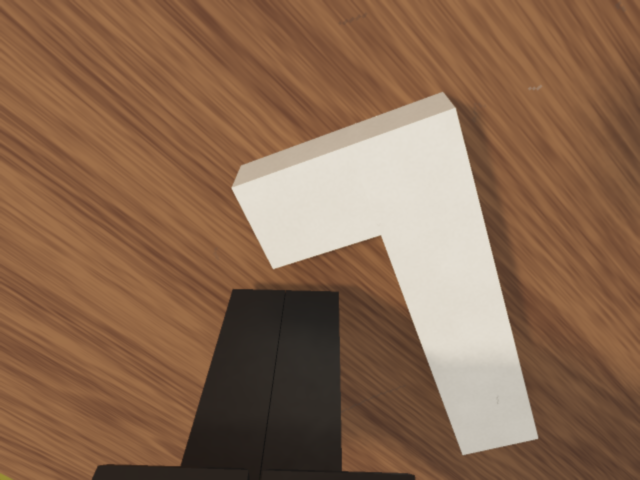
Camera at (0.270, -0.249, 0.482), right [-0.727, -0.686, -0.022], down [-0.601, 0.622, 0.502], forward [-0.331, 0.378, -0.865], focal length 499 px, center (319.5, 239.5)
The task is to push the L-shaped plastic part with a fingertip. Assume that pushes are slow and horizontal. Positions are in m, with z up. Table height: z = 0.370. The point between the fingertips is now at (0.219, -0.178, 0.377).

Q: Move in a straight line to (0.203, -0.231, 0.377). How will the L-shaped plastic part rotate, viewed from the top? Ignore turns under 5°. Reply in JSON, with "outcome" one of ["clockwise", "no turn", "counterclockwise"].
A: {"outcome": "clockwise"}

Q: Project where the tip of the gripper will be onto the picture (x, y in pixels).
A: (481, 238)

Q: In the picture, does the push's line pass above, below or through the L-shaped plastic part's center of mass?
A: Above it

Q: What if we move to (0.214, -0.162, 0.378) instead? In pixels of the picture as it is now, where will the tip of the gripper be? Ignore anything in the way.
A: (260, 366)

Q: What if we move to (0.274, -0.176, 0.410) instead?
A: (30, 280)

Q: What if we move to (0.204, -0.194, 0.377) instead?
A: (367, 321)
